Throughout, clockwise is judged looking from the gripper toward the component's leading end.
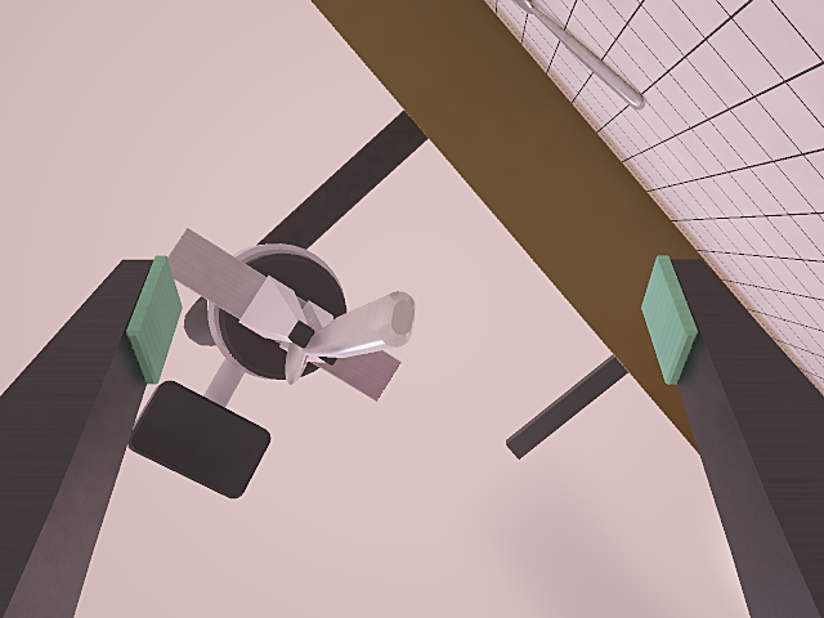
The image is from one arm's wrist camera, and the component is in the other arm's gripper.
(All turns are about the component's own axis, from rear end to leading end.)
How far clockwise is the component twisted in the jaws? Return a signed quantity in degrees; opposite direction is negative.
17.5

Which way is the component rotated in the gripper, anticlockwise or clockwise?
Clockwise
